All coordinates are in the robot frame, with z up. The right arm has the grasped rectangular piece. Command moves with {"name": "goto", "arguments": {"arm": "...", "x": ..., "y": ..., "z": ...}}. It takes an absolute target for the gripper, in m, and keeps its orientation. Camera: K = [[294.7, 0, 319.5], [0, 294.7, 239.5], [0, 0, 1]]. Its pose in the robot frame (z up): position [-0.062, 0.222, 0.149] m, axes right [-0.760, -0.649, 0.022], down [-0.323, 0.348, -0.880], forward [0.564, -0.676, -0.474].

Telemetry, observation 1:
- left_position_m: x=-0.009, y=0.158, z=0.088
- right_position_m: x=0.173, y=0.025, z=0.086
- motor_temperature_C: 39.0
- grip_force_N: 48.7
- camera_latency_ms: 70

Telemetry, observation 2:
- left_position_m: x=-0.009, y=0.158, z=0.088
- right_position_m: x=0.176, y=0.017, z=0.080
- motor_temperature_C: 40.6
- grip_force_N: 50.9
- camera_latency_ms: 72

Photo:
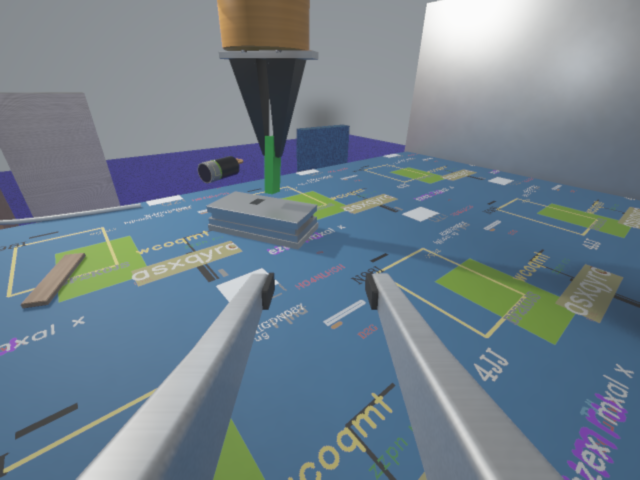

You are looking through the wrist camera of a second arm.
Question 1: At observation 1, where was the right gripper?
x=0.173, y=0.025, z=0.086
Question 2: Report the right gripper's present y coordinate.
0.017 m
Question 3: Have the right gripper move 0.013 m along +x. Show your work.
Now at x=0.176, y=0.017, z=0.080
Move by x=0.013, y=0.000, z=0.000
x: 0.176 + 0.013 = 0.189
y: 0.017 + 0.000 = 0.017
z: 0.080 + 0.000 = 0.080
Answer: {"name": "goto", "arguments": {"arm": "right", "x": 0.189, "y": 0.017, "z": 0.080}}
